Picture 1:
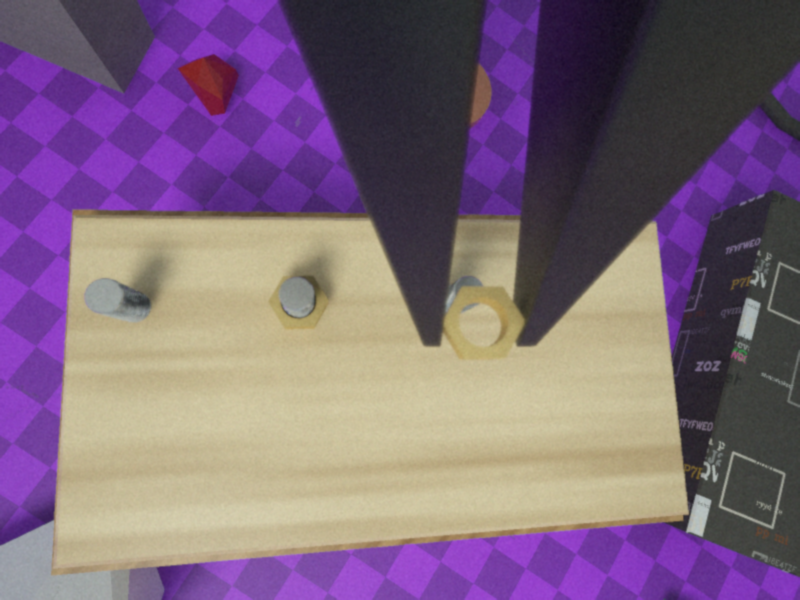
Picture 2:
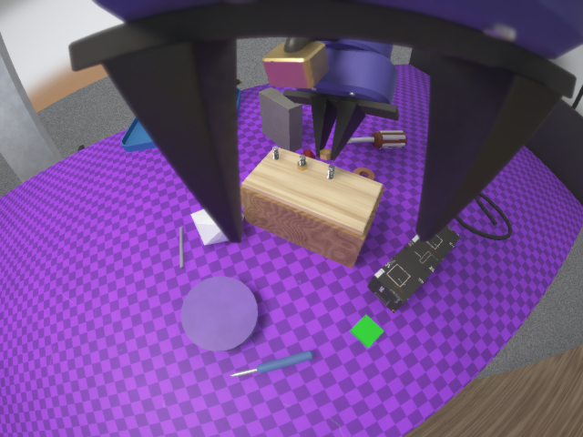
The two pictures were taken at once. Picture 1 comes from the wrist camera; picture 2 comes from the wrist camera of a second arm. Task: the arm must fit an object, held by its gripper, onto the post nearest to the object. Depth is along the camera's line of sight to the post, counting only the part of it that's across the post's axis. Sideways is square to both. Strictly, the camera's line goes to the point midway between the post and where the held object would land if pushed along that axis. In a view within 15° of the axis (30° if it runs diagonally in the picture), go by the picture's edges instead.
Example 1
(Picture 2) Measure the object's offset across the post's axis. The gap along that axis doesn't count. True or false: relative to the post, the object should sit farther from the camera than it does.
True
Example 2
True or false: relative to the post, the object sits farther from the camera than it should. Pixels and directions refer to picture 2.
False
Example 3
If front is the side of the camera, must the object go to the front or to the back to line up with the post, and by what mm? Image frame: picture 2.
To the back, 5.9 mm.
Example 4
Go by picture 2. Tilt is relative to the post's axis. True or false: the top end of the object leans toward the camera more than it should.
False
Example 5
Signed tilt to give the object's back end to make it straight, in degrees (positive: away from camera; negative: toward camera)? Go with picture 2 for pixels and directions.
-3°
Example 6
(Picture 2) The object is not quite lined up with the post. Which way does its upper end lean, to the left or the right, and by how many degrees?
To the left, 8°
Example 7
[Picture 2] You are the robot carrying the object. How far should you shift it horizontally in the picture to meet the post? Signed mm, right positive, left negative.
+6.2 mm
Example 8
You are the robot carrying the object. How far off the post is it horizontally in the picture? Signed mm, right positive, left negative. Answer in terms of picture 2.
-6.2 mm
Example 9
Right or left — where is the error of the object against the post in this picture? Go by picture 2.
Left
